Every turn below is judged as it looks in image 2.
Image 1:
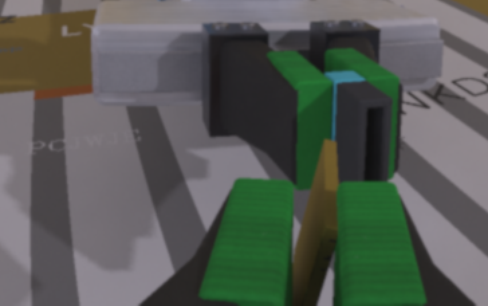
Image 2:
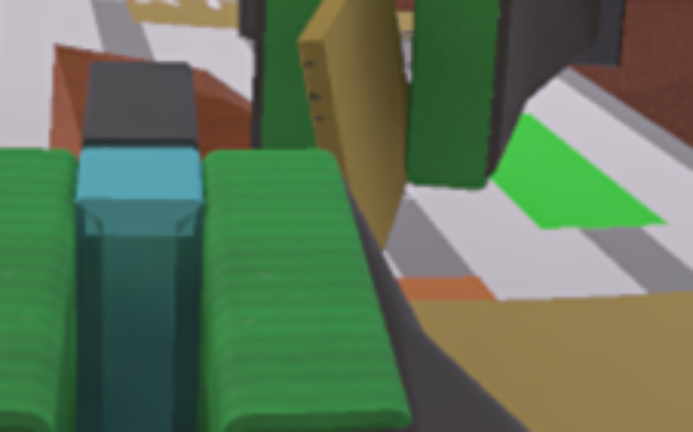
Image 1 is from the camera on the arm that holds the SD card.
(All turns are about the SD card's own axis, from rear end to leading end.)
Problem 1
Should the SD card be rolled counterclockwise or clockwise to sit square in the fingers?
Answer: Clockwise

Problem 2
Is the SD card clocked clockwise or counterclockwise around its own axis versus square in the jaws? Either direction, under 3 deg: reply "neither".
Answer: Counterclockwise
